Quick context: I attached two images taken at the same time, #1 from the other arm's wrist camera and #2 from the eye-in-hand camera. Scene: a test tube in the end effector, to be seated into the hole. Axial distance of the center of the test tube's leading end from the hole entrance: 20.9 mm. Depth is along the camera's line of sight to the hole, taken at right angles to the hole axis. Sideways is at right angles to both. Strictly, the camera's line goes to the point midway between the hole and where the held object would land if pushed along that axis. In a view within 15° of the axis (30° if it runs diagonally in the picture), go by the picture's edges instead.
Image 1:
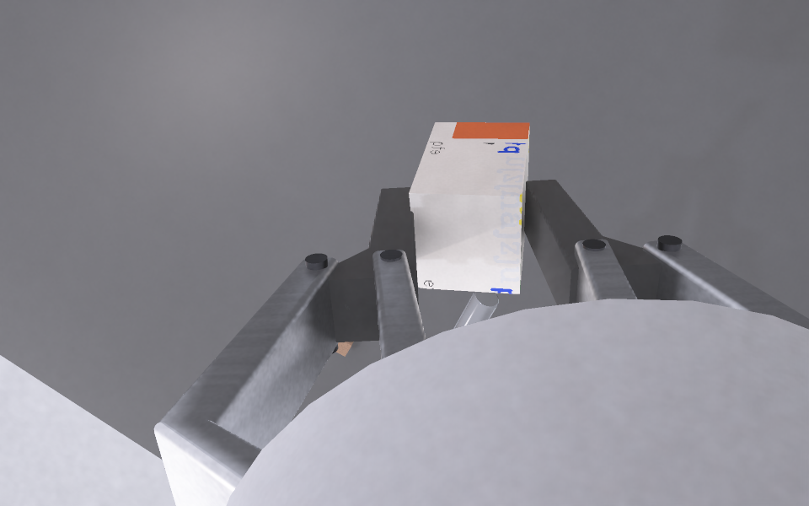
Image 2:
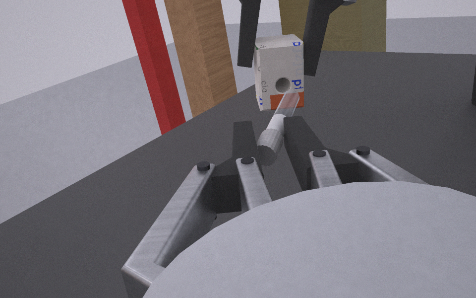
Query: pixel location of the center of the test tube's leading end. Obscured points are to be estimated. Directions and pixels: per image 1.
(487, 296)

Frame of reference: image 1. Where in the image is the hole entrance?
(481, 242)

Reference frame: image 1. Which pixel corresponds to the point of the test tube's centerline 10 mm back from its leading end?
(476, 314)

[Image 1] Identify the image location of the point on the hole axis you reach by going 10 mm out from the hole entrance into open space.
(481, 268)

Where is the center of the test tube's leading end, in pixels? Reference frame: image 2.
(292, 96)

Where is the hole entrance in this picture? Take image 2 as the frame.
(283, 85)

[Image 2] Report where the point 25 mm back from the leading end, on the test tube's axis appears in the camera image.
(281, 118)

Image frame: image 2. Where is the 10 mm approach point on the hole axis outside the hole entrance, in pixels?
(285, 90)

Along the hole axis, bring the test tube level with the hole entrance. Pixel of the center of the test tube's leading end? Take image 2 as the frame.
(285, 85)

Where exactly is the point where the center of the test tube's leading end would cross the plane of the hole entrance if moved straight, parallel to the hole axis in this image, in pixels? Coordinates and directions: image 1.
(486, 242)

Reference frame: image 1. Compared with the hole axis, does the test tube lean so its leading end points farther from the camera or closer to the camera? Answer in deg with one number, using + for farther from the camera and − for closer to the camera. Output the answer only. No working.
-10

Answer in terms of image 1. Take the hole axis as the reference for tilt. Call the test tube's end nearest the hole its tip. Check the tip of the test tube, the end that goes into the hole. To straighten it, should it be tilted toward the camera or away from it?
Away from it

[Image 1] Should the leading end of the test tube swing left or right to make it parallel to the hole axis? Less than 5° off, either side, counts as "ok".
left

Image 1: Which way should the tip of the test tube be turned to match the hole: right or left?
Left

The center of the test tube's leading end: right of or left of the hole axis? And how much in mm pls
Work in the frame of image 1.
2 mm right

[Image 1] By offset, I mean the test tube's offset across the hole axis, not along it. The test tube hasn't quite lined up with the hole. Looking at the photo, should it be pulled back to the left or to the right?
It should be pulled back to the left.
